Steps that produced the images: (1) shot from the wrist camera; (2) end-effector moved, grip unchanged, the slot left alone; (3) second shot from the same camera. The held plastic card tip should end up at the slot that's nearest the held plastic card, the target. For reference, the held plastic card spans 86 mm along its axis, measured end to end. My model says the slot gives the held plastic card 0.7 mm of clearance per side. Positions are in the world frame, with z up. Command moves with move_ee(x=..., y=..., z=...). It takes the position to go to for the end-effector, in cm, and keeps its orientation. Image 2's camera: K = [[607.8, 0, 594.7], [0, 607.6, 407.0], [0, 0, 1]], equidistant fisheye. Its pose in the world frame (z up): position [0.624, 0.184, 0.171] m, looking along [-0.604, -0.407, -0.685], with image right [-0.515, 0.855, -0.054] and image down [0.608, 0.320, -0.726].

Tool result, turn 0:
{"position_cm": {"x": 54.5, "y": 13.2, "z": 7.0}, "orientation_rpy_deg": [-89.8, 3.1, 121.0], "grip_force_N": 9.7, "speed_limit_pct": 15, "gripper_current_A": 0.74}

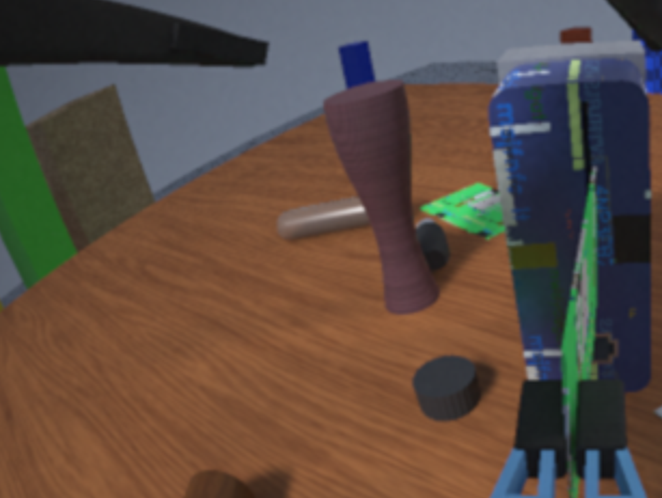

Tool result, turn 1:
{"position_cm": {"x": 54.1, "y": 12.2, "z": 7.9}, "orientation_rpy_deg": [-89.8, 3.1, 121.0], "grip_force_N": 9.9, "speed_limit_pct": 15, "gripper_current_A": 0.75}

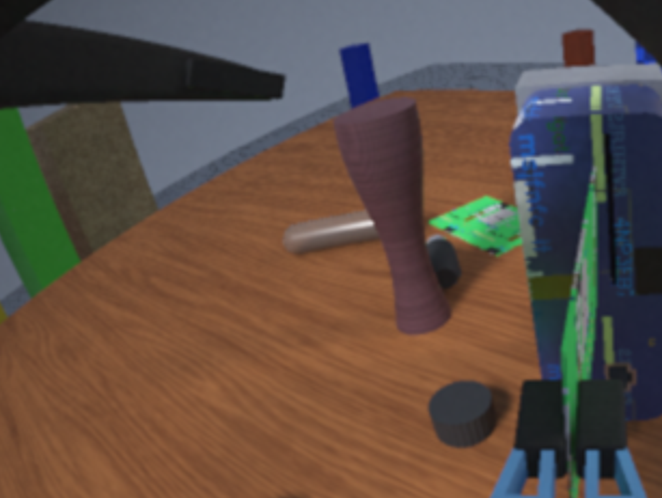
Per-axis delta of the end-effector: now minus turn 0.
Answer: {"x": -0.4, "y": -1.0, "z": 0.9}
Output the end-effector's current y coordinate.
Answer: 12.2 cm
